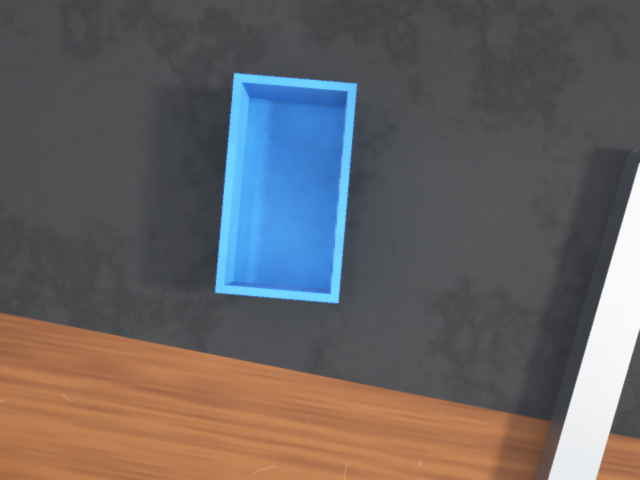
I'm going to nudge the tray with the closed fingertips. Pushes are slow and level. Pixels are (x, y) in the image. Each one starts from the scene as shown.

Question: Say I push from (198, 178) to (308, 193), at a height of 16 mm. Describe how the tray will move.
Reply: It slides along with almost no turn.

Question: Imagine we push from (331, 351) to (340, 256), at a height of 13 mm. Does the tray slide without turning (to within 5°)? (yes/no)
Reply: no

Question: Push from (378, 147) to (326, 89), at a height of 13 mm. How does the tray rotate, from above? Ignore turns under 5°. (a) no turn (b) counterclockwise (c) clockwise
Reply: b

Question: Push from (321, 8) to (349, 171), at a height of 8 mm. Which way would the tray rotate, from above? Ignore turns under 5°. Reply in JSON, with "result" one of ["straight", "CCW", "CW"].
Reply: {"result": "CW"}

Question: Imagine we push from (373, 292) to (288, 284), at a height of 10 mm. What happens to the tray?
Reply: It slides, and turns clockwise by about 25° (seen from above).

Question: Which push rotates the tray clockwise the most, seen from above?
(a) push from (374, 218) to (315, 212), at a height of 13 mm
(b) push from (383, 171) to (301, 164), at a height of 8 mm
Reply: (a)
